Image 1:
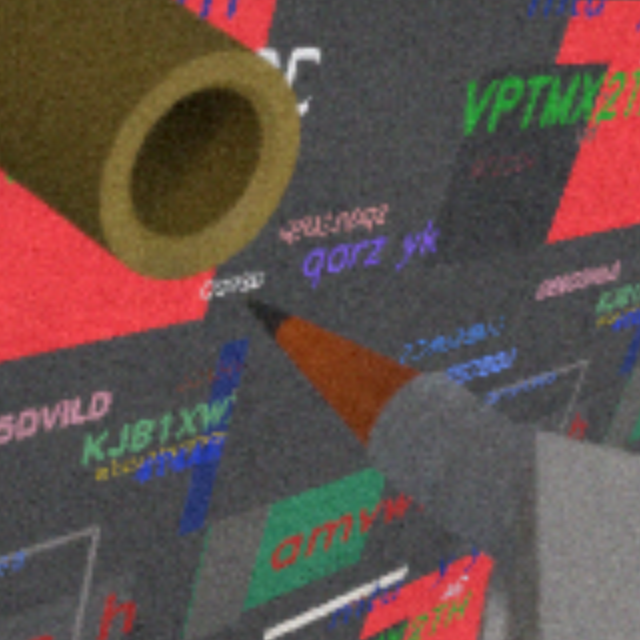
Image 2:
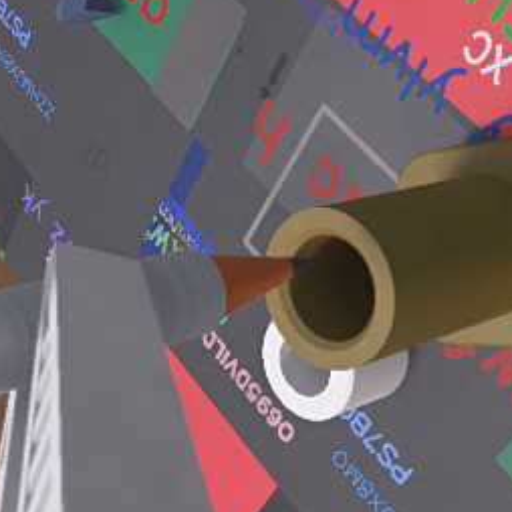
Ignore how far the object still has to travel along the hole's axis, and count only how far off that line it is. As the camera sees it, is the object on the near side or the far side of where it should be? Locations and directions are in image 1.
the far side
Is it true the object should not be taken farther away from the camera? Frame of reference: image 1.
Yes
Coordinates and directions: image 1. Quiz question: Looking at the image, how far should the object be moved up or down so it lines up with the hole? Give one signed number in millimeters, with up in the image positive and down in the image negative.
+9.5 mm
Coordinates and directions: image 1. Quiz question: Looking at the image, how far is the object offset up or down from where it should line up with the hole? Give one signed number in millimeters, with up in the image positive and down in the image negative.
-9.5 mm
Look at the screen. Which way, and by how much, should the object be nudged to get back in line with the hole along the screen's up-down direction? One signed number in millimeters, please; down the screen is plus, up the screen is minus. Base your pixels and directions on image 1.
-9.5 mm
